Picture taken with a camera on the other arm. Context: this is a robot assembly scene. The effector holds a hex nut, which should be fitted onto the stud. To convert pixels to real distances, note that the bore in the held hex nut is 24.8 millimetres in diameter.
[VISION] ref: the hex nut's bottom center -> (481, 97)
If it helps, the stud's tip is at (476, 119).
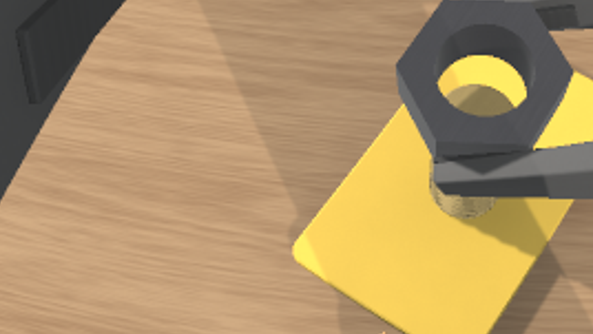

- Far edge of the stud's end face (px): (482, 85)
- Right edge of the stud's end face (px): (515, 125)
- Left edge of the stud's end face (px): (437, 113)
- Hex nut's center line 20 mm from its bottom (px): (485, 69)
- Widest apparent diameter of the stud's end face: 79 px
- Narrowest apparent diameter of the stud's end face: 70 px
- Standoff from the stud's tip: 6.6 mm
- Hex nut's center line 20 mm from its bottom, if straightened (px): (487, 60)
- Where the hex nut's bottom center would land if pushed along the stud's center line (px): (479, 108)

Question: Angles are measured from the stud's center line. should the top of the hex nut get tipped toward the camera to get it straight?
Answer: no

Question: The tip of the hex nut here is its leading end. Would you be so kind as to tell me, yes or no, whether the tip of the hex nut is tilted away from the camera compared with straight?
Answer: Yes

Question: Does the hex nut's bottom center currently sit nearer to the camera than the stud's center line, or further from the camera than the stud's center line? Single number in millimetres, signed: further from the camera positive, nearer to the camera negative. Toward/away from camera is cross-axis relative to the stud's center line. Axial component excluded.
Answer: 3.7

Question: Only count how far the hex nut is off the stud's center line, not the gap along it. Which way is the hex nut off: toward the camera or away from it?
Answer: Away from the camera, 3.7 mm.

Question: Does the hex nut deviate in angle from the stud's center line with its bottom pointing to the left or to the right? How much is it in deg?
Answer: 0 deg

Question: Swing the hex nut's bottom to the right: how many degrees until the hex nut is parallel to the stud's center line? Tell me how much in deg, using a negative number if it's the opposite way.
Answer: 0
